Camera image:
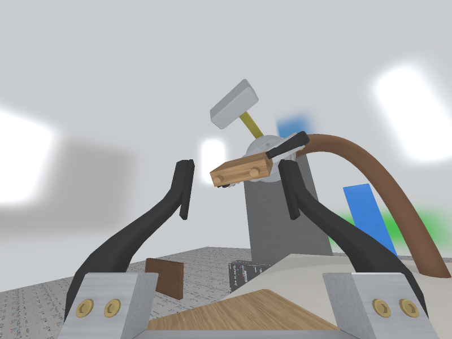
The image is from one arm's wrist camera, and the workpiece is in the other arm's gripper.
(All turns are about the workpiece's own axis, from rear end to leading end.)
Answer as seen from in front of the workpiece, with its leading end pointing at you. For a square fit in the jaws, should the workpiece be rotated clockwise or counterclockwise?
counterclockwise
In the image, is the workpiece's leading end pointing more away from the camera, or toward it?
toward
